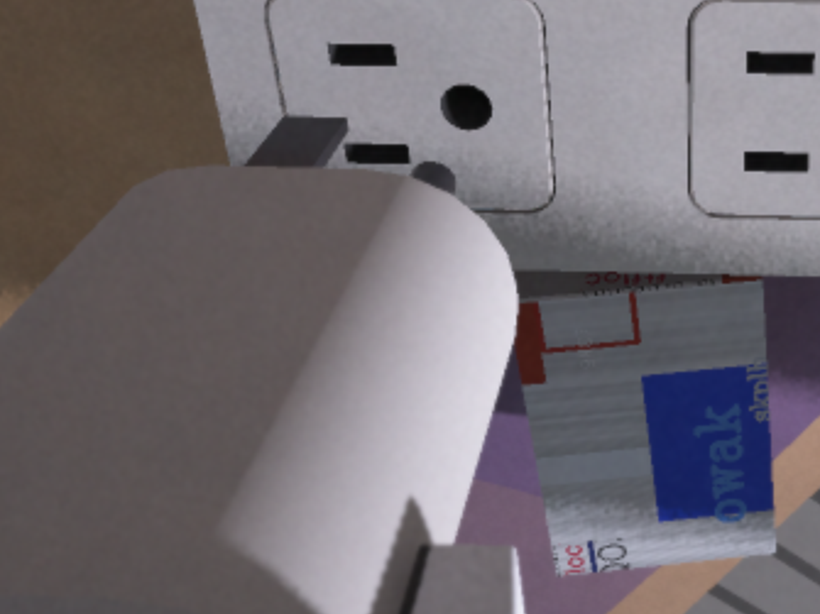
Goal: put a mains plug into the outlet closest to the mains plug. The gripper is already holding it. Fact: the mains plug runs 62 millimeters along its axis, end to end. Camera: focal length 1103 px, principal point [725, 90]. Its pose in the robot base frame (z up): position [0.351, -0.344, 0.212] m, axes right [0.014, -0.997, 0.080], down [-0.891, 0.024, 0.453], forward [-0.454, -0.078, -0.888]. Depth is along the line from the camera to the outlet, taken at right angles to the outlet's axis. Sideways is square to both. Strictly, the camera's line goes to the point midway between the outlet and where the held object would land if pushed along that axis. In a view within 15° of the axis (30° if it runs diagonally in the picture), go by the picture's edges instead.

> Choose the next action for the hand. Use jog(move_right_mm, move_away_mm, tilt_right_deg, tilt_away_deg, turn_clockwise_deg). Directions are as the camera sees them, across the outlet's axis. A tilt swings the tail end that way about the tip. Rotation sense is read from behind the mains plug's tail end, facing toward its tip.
jog(-0.3, -0.4, 0, 0, 0)

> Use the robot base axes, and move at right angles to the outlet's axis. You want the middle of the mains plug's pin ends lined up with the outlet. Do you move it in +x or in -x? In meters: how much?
0.0005 m +x

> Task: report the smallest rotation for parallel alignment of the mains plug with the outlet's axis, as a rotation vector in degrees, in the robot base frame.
[0, 0, 0]

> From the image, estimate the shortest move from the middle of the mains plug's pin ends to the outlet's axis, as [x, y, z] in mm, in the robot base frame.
[0.5, 0.0, 0.0]

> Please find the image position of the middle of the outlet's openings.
[414, 106]

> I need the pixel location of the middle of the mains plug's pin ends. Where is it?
[377, 177]

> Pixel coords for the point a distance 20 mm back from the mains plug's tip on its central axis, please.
[306, 299]

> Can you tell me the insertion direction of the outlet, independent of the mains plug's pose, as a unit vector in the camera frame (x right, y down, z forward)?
[0.02, -0.45, 0.89]

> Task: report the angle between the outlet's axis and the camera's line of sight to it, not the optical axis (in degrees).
32.1

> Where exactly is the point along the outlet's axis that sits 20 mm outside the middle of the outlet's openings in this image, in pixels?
[359, 201]

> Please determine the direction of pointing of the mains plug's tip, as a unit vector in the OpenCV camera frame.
[0.02, -0.45, 0.89]

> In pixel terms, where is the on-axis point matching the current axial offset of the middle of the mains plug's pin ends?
[376, 173]

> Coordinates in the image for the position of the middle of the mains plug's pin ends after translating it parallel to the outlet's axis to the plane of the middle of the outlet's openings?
[415, 110]

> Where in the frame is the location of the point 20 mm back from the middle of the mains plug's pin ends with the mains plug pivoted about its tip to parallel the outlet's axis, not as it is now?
[307, 299]
